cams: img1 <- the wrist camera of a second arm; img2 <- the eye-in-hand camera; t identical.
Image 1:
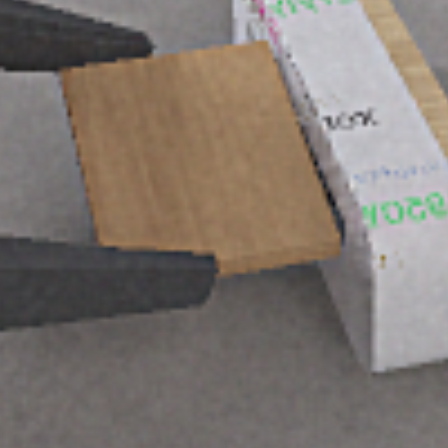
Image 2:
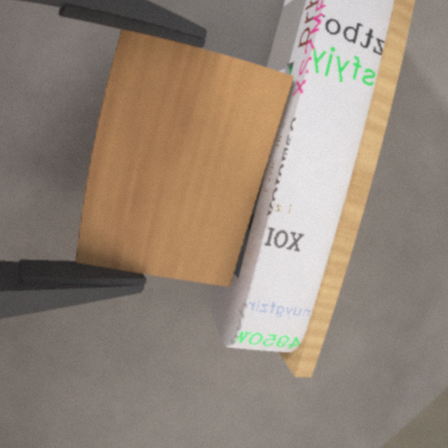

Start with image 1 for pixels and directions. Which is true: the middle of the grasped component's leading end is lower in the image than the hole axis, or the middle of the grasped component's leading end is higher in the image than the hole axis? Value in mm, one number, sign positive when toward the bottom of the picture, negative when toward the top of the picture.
-0.7

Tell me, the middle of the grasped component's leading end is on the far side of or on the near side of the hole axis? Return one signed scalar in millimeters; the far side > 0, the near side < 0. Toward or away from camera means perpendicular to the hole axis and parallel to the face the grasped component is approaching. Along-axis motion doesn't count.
-5.4

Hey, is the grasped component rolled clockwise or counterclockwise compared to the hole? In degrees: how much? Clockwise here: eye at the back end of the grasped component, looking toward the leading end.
8.4° clockwise

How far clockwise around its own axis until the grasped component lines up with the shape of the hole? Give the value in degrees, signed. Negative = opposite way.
-8.4

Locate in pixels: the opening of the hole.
(304,145)

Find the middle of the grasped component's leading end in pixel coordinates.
(302,141)

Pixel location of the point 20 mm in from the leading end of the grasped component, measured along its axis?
(200,157)

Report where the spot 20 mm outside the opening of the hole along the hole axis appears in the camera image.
(204,161)

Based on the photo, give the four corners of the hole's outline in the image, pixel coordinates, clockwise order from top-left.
(269,55), (344,221), (344,247), (270,79)

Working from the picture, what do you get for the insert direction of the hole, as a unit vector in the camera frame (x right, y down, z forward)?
[0.97, -0.17, 0.19]

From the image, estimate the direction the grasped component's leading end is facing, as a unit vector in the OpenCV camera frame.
[0.97, -0.17, 0.19]

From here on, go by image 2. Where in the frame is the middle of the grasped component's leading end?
(257,185)

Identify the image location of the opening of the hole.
(262,169)

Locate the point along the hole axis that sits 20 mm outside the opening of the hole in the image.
(189,152)

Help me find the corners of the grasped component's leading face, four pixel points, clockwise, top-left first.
(289,75), (294,76), (229,287), (227,279)

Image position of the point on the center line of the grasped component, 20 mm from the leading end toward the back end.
(182,168)

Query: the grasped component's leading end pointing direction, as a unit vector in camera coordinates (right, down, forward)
[0.92, 0.17, 0.35]

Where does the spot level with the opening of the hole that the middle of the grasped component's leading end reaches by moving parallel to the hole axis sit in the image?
(262,186)

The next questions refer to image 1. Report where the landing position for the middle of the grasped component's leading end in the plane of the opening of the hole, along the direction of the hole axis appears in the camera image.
(309,140)
